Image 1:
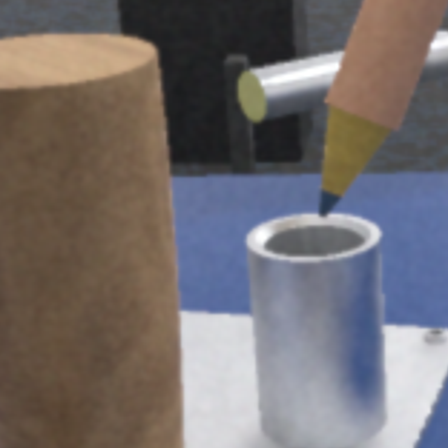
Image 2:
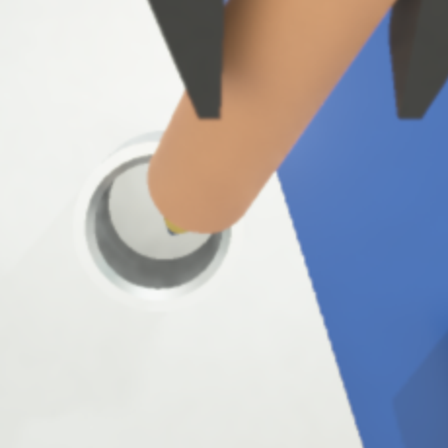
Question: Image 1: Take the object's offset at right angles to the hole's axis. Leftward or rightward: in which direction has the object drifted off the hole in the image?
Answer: Rightward

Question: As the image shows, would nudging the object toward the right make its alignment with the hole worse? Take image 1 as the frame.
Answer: Yes

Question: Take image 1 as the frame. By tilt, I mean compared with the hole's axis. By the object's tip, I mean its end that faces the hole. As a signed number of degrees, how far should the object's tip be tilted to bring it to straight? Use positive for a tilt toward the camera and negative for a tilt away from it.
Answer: -15°

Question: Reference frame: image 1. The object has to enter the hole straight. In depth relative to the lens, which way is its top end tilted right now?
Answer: Away from the lens

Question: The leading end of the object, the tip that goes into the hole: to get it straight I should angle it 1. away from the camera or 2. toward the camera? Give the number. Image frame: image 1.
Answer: 1

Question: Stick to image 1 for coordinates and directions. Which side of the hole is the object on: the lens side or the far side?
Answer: the lens side

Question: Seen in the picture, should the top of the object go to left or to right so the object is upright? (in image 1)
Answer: left

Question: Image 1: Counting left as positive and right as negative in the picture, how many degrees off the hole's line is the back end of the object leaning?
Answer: -24°

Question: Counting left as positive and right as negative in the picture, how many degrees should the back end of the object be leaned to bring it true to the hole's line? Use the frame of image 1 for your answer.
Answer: 24°
